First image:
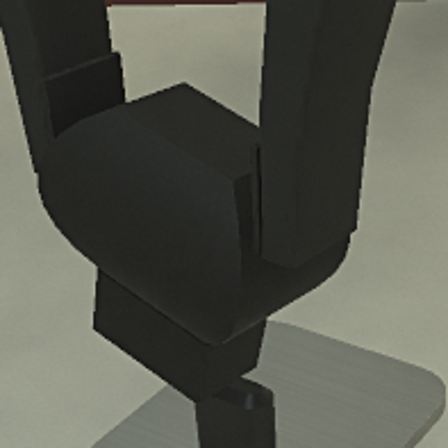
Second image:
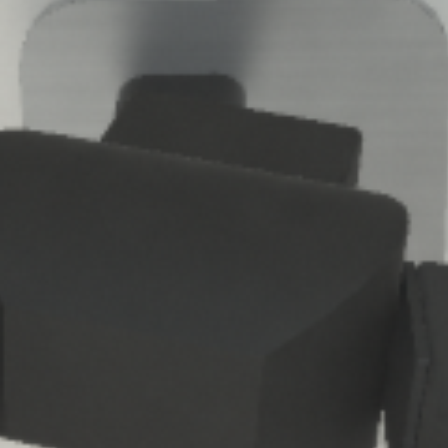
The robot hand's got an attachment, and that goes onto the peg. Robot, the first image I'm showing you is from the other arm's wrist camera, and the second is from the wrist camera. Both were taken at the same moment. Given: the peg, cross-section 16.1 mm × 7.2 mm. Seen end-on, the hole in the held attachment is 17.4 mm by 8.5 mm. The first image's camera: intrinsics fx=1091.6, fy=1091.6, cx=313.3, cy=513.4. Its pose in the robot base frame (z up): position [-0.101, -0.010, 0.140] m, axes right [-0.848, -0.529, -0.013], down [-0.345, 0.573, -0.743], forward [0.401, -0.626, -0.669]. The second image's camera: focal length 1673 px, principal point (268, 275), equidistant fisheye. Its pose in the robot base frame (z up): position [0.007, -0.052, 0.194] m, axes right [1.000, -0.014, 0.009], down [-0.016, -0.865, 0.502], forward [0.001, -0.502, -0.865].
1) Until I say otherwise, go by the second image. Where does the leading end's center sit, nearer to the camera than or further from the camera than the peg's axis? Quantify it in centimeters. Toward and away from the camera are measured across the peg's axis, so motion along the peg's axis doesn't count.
nearer, 0.6 cm
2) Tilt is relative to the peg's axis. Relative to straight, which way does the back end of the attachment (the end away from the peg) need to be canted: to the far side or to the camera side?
Camera side
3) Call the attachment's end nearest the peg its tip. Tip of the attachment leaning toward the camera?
Yes
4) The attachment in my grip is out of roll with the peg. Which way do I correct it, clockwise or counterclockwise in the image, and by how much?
Counterclockwise, by 6°.
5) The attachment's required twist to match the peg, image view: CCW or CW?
CCW
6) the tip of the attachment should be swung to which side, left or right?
left
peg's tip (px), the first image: (232, 380)
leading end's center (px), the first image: (175, 347)
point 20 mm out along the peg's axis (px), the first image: (224, 280)
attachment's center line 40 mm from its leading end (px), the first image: (206, 133)
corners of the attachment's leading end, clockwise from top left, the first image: (89, 328), (154, 293), (259, 366), (197, 406)
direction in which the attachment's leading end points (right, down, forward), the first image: [-0.20, 0.66, 0.72]
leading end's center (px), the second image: (240, 173)
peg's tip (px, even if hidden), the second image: (174, 188)
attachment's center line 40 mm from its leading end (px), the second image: (130, 395)
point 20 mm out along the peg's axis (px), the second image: (166, 278)
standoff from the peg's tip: 0.7 cm
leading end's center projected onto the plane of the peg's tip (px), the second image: (241, 143)
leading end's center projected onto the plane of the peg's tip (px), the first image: (179, 383)
